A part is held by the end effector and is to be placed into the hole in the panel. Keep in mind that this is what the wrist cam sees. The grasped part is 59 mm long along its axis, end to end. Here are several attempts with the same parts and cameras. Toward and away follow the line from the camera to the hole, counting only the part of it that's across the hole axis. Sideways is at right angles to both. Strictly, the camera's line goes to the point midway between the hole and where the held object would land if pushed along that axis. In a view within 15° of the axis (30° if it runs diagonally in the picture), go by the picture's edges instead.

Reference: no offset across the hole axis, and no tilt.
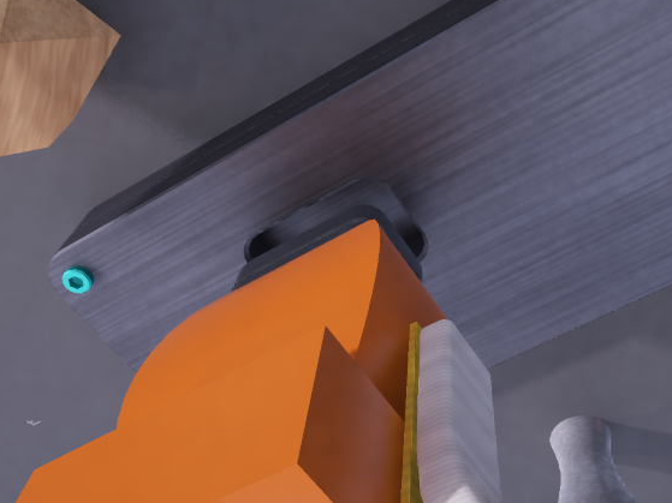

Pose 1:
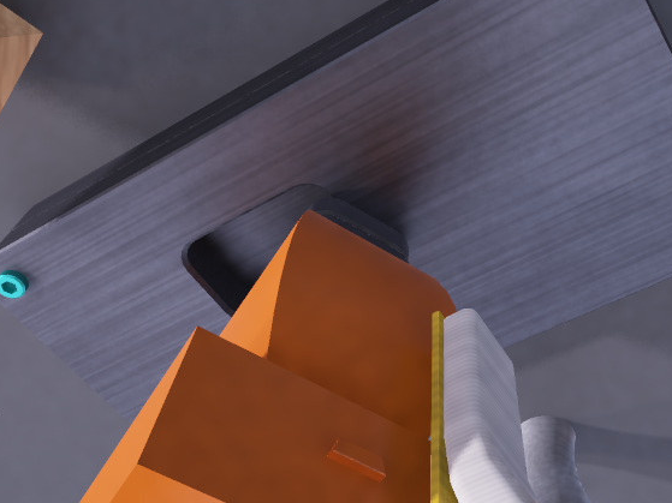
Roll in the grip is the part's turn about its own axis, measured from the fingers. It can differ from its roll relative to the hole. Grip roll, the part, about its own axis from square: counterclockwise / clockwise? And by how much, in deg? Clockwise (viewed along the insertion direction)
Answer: 26° counterclockwise

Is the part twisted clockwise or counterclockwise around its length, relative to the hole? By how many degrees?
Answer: 26° counterclockwise

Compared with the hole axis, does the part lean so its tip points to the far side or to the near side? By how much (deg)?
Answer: 3° to the far side
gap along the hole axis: 0.9 mm

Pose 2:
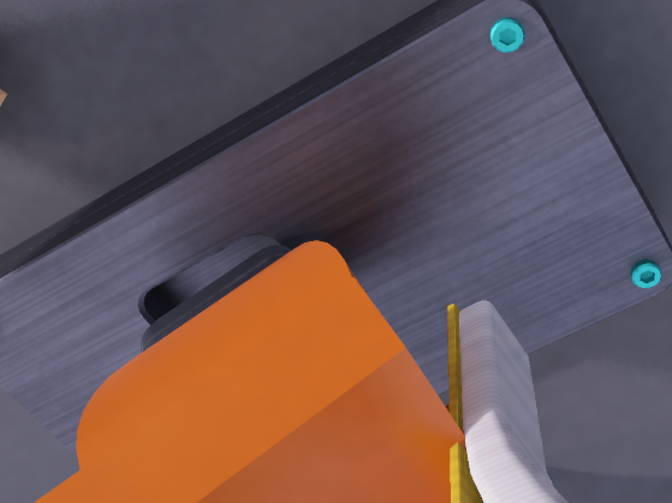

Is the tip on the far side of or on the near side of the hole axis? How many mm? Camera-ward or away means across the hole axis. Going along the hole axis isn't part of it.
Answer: 1.4 mm to the near side

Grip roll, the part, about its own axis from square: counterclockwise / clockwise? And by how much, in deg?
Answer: 4° clockwise

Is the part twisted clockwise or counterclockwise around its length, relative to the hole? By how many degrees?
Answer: 4° clockwise

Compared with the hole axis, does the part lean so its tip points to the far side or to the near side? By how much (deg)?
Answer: 19° to the far side

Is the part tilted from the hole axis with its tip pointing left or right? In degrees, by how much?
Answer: 16° left
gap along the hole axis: 5.3 mm

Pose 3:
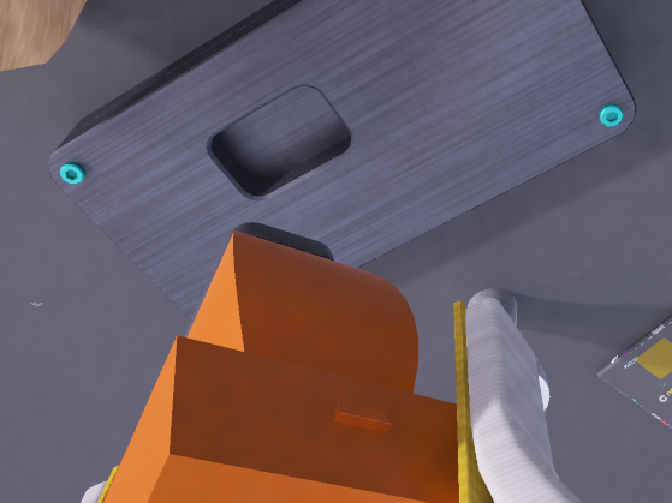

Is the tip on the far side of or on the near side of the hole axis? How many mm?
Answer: 3.1 mm to the far side

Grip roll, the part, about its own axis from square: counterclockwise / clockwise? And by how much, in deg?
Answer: 31° counterclockwise

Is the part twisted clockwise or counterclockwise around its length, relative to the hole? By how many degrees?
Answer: 32° counterclockwise

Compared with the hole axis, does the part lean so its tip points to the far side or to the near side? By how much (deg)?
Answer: 12° to the far side

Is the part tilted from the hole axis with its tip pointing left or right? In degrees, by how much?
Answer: 10° left
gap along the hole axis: 43.3 mm

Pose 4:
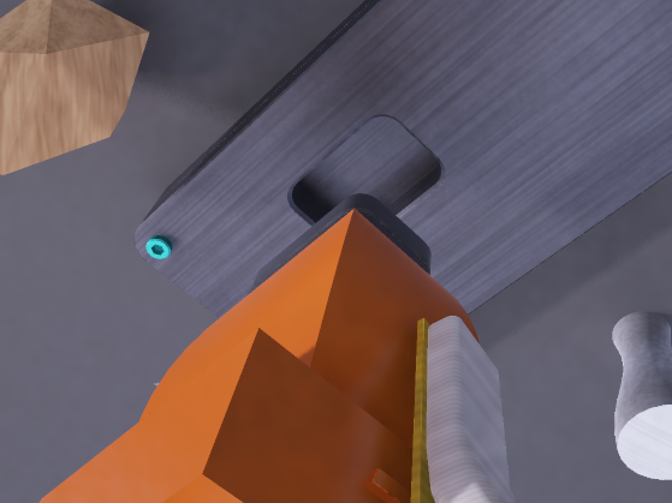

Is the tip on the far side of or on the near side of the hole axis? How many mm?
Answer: 0.0 mm

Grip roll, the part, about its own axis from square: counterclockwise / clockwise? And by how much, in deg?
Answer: 13° counterclockwise

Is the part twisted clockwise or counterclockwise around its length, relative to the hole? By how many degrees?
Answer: 0°

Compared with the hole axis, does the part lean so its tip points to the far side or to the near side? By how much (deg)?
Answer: 0°

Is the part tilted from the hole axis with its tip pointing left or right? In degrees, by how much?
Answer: 0°
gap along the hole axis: 24.1 mm

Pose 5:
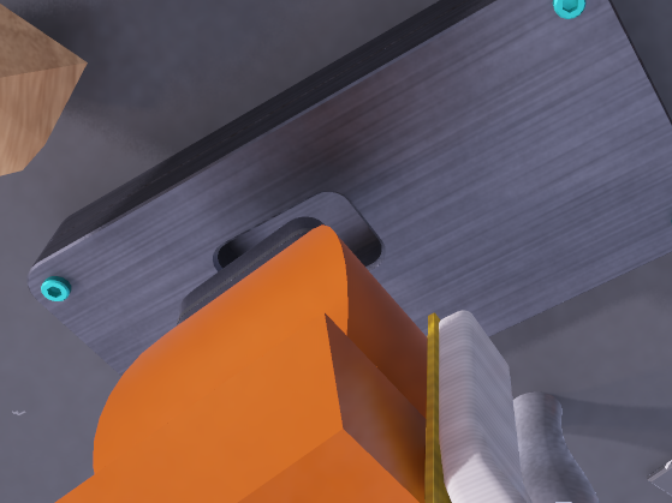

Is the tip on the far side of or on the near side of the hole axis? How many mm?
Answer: 3.4 mm to the near side

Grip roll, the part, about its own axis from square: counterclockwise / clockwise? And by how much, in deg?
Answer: 2° counterclockwise

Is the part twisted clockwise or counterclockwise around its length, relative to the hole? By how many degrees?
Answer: 2° counterclockwise

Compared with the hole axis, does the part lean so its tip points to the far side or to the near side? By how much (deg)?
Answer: 9° to the far side

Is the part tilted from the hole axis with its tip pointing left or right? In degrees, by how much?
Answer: 9° left
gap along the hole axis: 13.6 mm

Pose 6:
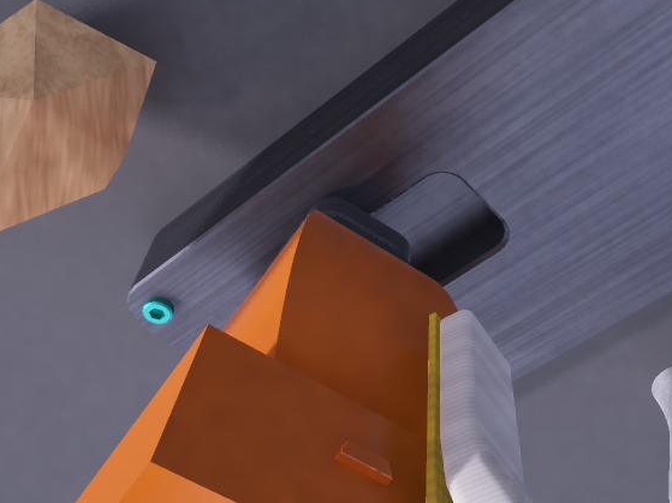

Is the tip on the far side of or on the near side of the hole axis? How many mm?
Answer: 4.8 mm to the far side

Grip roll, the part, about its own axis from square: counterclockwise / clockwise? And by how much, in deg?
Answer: 23° counterclockwise

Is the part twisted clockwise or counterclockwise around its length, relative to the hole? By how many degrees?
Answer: 15° counterclockwise

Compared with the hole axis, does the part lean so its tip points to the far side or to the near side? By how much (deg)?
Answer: 6° to the far side

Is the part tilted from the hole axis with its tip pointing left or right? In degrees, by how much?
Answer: 2° right
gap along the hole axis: 1.5 mm

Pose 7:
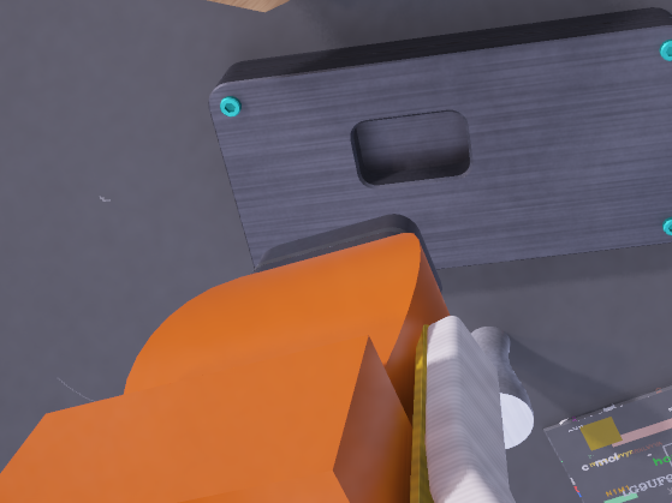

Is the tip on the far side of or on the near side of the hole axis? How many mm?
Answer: 9.5 mm to the near side

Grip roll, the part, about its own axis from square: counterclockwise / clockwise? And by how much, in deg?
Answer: 11° clockwise

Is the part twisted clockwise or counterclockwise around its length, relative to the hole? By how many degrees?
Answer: 12° counterclockwise

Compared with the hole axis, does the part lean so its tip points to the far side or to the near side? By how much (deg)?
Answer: 1° to the far side

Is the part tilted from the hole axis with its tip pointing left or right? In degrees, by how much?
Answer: 5° right
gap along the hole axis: 64.0 mm
